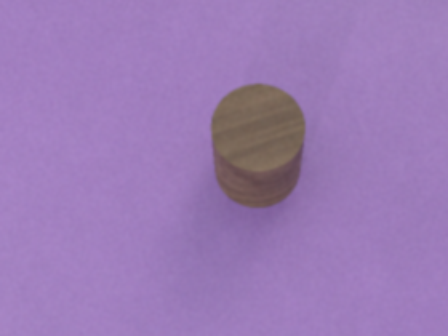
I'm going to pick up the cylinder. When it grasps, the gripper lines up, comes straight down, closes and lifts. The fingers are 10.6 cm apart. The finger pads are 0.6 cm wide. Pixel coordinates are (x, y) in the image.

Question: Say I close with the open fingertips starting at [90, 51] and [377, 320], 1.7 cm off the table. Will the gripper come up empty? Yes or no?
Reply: Yes
